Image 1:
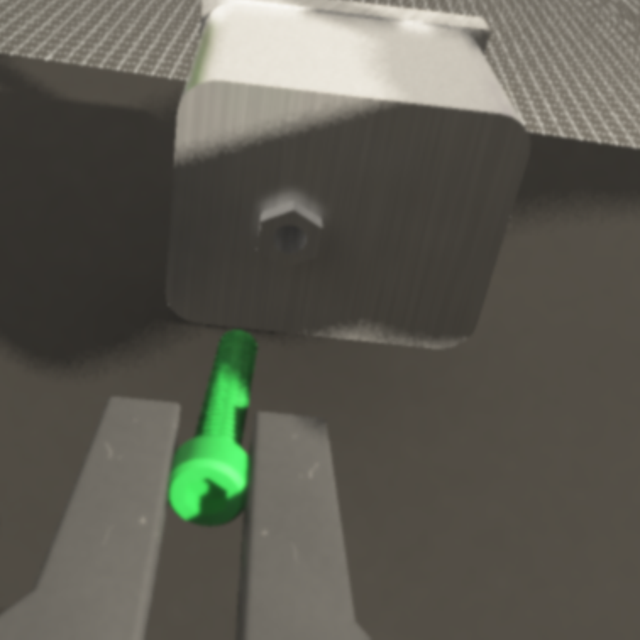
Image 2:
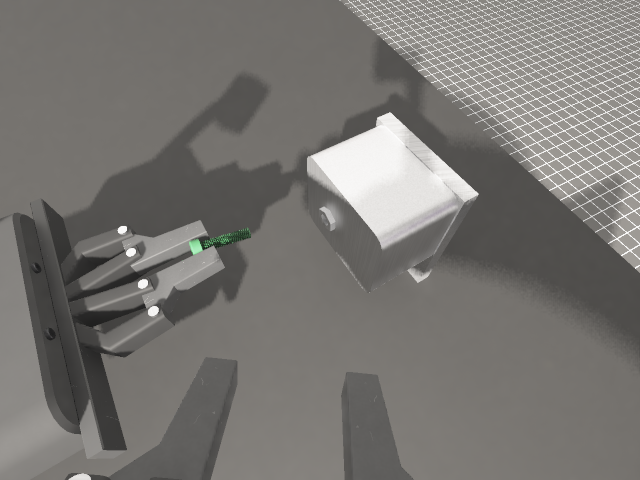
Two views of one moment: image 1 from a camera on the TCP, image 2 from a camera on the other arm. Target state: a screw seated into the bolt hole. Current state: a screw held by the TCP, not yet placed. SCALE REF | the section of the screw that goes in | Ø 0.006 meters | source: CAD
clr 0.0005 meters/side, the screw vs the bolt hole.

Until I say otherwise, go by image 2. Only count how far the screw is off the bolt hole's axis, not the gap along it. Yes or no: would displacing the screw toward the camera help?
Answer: No

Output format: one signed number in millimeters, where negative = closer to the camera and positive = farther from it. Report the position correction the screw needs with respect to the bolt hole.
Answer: 3.4

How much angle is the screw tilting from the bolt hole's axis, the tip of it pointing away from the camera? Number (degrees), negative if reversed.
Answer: 6

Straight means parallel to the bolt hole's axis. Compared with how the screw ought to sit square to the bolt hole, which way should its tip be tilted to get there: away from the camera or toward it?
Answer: Toward it

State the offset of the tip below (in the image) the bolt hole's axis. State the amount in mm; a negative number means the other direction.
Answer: -12.1

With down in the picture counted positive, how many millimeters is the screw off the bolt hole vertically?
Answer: -12.1 mm

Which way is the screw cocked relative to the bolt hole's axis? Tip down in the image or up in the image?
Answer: Down

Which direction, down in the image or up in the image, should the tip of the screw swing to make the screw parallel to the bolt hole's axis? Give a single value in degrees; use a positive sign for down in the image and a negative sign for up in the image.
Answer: -8
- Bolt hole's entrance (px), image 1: (289, 239)
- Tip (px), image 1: (238, 346)
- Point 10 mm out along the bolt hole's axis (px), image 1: (288, 269)
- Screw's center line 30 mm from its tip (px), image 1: (205, 497)
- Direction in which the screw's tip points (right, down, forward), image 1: [0.07, -0.29, 0.95]
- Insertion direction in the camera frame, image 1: [0.02, -0.45, 0.89]
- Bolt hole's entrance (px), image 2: (324, 220)
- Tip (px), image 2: (249, 232)
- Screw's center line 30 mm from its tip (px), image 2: (191, 250)
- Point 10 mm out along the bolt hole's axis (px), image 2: (309, 227)
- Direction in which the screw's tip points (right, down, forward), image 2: [0.88, -0.30, 0.38]
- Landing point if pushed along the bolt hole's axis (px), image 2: (317, 200)
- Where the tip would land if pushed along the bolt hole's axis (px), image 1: (252, 196)

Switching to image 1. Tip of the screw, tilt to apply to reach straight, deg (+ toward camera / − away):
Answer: 10°

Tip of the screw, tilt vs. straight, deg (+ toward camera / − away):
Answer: -10°
